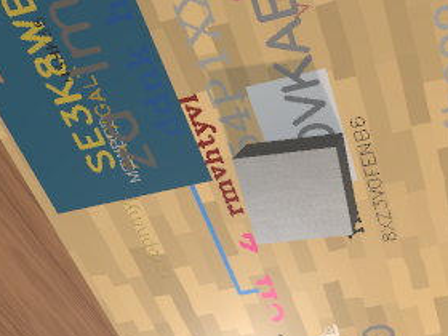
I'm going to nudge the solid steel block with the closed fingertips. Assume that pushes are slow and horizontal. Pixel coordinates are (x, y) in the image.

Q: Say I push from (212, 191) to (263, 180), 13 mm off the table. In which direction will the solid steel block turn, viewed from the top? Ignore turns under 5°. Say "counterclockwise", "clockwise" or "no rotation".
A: clockwise
